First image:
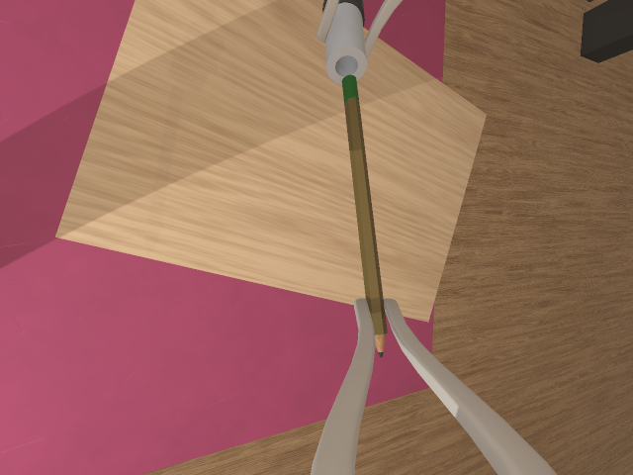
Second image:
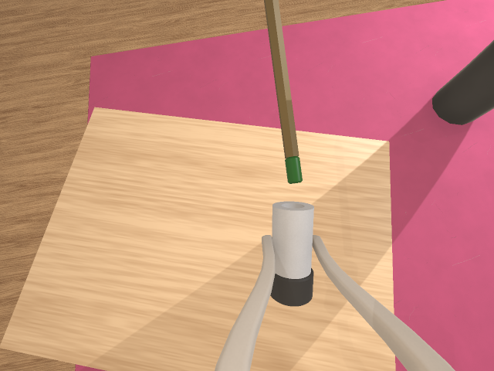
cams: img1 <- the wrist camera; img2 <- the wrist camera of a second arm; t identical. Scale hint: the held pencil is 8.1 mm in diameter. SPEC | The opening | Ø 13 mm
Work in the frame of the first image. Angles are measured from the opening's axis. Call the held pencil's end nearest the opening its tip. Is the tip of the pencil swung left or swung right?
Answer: It's swung left.

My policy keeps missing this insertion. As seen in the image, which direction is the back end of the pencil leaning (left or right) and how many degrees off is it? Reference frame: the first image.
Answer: Right, 2 degrees

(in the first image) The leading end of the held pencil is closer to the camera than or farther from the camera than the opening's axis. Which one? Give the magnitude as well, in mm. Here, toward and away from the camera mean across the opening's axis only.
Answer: Closer, 2 mm

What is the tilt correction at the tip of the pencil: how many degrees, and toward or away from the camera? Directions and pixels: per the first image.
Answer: 11° away from the camera
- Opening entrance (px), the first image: x=346, y=66
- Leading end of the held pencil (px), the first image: x=348, y=79
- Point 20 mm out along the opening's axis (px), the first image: x=348, y=92
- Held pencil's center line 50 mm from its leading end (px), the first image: x=358, y=162
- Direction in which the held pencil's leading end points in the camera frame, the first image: [-0.08, -0.98, 0.19]
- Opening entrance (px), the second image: x=292, y=205
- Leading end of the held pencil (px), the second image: x=295, y=183
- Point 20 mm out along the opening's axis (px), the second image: x=293, y=170
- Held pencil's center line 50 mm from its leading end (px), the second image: x=283, y=93
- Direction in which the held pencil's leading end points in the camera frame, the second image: [0.13, 0.99, 0.01]
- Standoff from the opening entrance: 13 mm
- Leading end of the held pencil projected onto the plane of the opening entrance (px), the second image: x=294, y=206
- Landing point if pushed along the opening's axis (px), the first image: x=347, y=62

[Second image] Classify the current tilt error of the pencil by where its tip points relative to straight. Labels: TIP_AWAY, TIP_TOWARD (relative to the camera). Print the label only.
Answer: TIP_TOWARD

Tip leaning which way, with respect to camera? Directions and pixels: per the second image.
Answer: Toward the camera.
